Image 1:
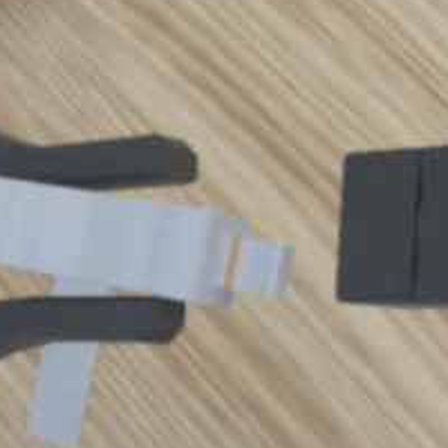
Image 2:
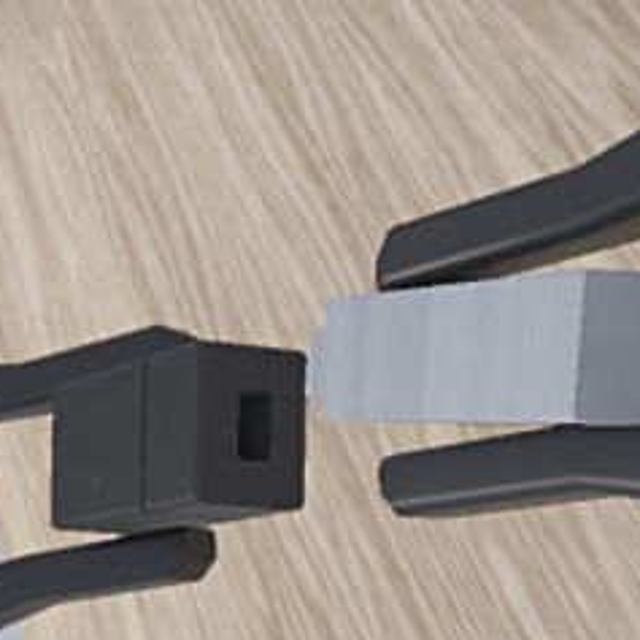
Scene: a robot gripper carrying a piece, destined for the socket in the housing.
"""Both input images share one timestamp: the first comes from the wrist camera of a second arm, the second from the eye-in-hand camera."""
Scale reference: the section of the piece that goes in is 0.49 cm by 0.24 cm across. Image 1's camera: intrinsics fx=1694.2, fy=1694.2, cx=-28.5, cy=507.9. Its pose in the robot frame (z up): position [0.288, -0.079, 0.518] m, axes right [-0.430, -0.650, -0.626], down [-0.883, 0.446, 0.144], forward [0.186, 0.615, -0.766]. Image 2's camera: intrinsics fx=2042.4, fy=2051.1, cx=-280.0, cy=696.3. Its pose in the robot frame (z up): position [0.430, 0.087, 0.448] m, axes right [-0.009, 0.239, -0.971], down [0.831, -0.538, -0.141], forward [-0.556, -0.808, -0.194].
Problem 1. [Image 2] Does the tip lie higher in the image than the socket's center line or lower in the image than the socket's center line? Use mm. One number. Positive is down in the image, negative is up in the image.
-3.3

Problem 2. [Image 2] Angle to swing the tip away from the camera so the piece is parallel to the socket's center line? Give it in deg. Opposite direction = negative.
-10.2

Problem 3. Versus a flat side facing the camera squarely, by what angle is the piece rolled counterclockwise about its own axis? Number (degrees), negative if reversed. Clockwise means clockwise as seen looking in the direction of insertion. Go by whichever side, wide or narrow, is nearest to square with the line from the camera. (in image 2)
-4.5

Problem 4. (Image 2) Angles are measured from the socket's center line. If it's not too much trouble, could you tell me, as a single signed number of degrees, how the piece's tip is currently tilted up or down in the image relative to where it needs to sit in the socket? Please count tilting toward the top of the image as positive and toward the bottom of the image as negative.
+6.1°

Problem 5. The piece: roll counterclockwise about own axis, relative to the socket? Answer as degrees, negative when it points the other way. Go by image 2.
2.6
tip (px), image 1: (284, 271)
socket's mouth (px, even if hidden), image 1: (370, 232)
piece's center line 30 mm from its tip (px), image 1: (28, 227)
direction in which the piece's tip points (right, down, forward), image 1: [0.76, 0.24, -0.61]
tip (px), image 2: (321, 363)
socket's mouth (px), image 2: (254, 425)
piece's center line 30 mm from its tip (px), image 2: (561, 351)
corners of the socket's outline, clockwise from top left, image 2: (239, 387), (271, 391), (270, 462), (237, 459)
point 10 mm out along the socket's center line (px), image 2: (333, 406)
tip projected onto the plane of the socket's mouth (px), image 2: (252, 382)
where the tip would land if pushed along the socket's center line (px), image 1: (365, 270)

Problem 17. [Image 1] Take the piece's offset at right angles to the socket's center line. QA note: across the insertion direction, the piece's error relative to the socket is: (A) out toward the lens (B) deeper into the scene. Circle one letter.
A
